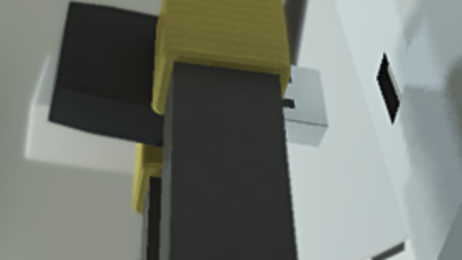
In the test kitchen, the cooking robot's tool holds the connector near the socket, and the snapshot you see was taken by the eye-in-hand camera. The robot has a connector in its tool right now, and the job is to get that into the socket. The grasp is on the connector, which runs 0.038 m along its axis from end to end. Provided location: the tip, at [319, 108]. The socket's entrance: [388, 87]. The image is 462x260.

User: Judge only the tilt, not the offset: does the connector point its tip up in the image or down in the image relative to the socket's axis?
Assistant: Down

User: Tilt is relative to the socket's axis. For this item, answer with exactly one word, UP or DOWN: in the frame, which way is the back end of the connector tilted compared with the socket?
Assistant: UP

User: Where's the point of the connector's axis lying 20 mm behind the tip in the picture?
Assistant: [184, 84]

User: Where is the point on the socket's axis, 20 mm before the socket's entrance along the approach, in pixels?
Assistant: [252, 72]

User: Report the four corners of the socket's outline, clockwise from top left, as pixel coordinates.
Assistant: [384, 50], [402, 97], [392, 126], [376, 78]

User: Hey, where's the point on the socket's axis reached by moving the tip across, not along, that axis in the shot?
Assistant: [327, 80]

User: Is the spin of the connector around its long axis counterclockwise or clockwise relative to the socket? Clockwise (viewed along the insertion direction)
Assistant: Clockwise

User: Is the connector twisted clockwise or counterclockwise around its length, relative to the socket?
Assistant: Clockwise

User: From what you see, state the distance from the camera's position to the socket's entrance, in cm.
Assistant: 13.8 cm

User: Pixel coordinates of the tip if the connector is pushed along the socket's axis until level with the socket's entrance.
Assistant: [379, 114]

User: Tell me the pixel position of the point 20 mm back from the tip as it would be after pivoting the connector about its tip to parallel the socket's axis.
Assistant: [182, 91]

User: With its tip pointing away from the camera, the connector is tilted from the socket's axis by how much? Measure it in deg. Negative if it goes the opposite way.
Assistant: 4

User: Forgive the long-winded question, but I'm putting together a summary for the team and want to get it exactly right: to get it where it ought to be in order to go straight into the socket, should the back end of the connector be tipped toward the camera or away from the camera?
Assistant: Away

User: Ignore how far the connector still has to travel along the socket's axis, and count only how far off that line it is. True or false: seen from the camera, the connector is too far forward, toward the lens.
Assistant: False

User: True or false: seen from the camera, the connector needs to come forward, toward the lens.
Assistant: True
